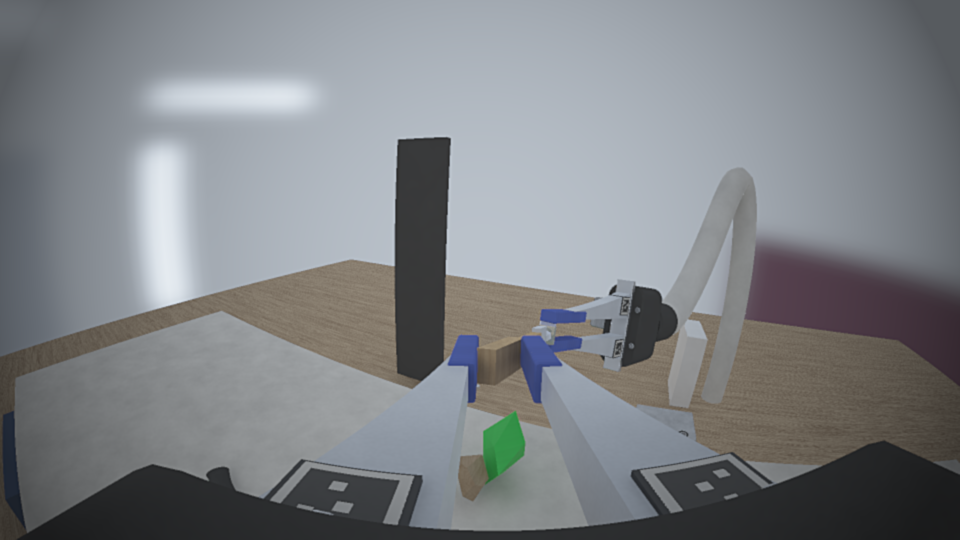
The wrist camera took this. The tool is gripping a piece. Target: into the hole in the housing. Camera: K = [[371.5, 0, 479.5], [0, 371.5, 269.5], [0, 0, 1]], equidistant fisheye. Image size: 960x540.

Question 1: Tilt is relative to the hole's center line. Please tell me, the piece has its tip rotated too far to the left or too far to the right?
Too far to the right.
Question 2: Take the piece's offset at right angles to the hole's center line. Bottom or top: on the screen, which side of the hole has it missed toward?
top
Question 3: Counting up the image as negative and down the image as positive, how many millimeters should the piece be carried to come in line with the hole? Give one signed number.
+3.4 mm
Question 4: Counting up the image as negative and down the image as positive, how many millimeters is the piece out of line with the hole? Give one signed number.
-3.4 mm
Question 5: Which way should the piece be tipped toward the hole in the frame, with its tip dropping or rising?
rising
